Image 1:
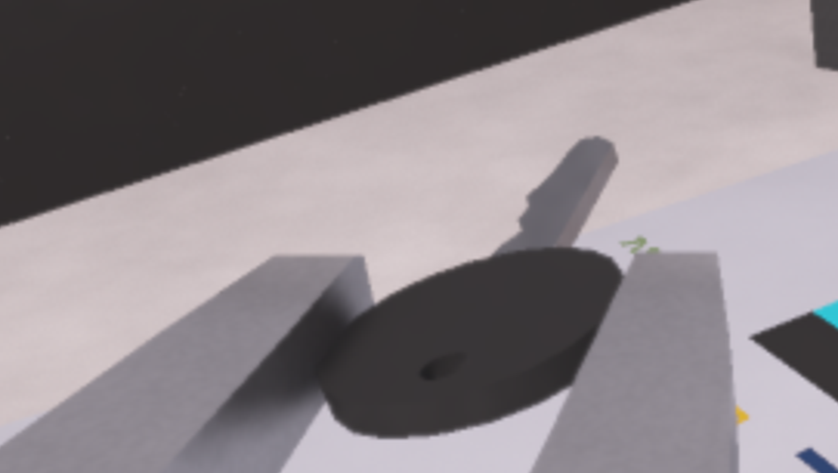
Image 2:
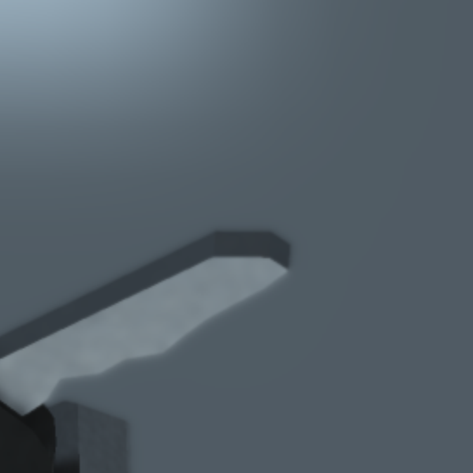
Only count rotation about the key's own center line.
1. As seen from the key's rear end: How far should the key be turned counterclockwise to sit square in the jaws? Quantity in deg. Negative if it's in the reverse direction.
-9.9
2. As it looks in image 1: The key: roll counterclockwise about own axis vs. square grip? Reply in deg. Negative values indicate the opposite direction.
9.9
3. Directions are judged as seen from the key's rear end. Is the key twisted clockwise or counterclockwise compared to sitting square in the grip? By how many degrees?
counterclockwise, 9.9°
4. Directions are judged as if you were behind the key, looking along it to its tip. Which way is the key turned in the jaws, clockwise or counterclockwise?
counterclockwise
